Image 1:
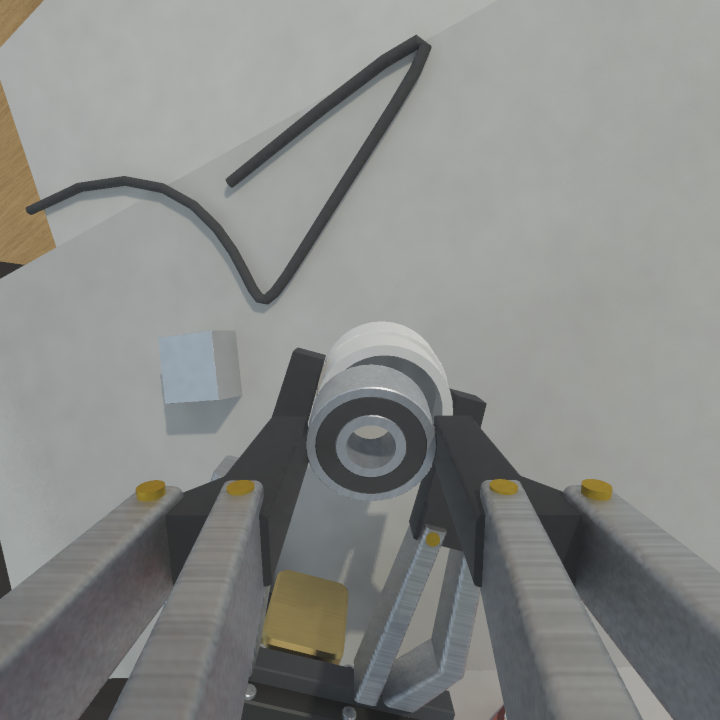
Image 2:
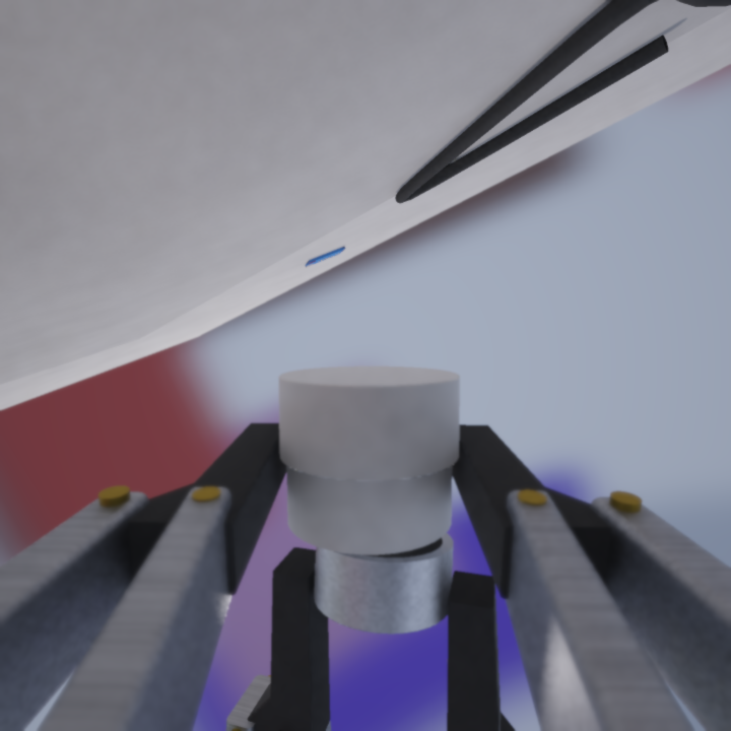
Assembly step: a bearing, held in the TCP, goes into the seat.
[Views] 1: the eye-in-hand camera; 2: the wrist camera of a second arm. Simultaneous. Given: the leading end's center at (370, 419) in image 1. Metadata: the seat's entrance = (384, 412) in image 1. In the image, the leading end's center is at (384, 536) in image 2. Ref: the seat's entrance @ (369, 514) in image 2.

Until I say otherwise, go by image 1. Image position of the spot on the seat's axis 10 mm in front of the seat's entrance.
(385, 424)
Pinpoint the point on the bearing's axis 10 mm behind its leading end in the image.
(370, 437)
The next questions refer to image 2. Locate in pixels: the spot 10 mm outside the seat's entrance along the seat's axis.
(369, 553)
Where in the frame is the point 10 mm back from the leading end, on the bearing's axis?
(383, 577)
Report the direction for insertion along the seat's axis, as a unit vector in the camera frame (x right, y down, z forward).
[0.00, -1.00, -0.09]
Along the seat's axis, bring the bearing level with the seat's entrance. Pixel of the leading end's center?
(384, 517)
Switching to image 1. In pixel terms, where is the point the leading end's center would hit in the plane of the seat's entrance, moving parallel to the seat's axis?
(370, 413)
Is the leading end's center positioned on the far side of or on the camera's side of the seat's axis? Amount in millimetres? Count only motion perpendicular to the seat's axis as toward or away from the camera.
0 mm
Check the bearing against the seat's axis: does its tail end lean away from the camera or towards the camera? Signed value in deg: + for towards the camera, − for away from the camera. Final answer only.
-7
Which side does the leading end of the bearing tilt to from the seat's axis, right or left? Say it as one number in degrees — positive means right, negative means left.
0
